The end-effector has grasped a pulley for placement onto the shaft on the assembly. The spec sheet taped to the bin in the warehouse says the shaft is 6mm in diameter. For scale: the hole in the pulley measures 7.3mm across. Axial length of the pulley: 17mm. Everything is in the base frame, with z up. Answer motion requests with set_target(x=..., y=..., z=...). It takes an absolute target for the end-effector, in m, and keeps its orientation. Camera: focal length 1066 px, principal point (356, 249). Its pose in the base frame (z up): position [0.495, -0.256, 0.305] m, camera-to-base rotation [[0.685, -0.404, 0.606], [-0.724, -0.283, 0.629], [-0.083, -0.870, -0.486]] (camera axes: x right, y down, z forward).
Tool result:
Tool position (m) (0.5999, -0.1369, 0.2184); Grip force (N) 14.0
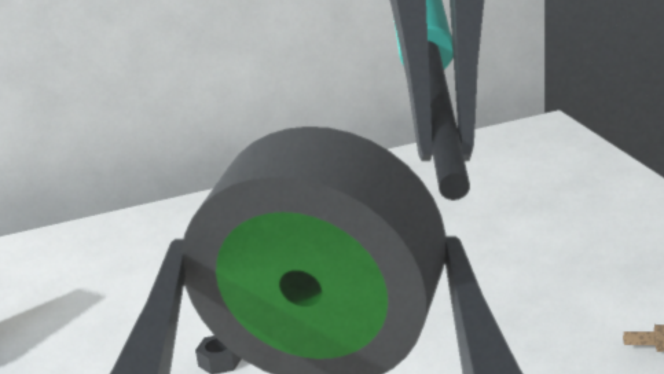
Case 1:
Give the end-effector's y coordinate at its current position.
-0.1369

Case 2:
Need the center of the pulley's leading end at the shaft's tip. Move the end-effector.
set_target(x=0.6282, y=-0.1417, z=0.2165)
